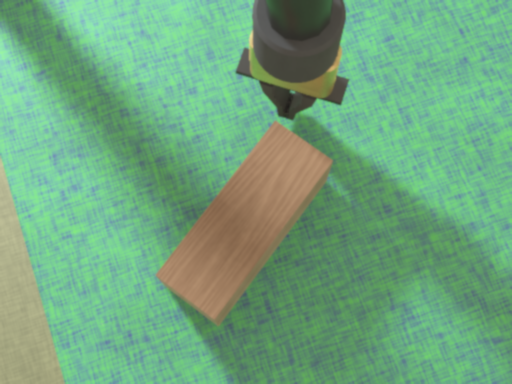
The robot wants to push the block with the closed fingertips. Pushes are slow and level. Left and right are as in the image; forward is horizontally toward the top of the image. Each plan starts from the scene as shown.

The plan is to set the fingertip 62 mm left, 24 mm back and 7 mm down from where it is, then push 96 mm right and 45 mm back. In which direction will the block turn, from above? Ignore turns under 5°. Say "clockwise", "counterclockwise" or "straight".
clockwise

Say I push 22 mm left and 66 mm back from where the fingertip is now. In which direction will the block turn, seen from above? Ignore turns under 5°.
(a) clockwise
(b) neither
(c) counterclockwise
b

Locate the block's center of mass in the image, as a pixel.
[246, 224]

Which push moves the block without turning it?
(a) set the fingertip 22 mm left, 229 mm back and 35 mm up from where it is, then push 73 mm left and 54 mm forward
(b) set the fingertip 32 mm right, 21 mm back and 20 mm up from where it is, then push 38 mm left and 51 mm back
(b)

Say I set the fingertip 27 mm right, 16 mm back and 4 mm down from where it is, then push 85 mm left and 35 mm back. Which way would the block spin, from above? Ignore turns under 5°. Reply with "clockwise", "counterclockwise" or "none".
counterclockwise

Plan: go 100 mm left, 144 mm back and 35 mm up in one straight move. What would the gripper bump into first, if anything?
The block

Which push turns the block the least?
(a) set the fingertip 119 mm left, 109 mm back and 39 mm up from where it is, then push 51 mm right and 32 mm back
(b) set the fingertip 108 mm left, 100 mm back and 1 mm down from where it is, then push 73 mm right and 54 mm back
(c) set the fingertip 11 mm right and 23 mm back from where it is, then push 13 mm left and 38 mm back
(c)
